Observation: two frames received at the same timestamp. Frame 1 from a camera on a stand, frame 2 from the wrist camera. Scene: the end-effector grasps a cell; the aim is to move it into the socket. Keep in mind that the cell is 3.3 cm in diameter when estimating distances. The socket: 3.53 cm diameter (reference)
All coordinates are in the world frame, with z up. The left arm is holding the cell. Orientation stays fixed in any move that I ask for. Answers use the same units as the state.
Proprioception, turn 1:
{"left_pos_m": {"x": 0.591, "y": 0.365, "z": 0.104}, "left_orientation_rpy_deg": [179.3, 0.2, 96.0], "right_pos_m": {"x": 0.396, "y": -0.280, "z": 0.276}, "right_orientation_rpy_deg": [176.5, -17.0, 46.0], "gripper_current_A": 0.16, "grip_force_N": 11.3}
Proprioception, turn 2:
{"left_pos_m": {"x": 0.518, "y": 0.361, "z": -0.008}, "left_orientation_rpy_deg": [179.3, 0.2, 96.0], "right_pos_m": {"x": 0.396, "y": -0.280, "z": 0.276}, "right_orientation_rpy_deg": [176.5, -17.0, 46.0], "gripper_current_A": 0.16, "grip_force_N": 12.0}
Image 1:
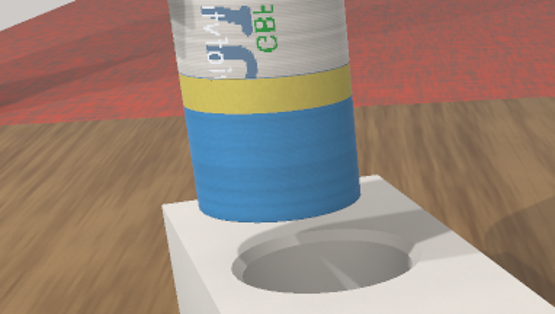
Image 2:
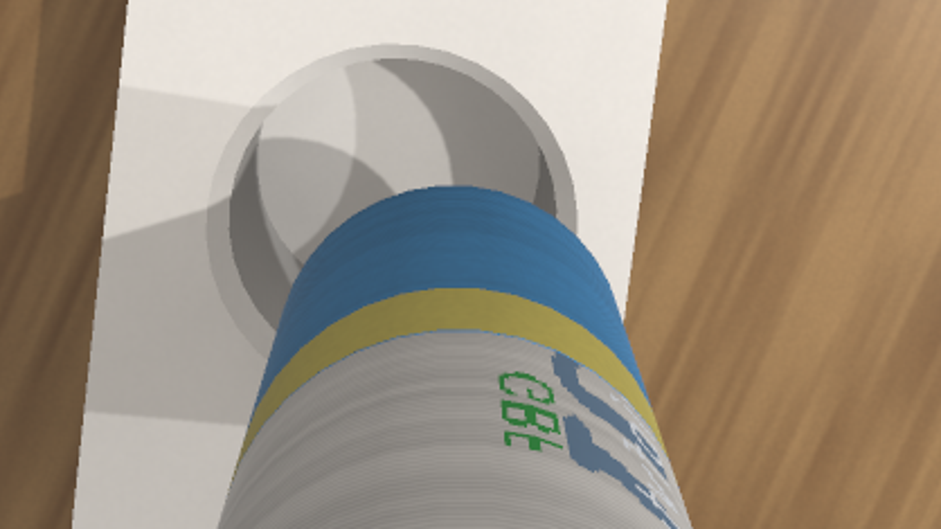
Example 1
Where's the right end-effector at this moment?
{"x": 0.396, "y": -0.280, "z": 0.276}
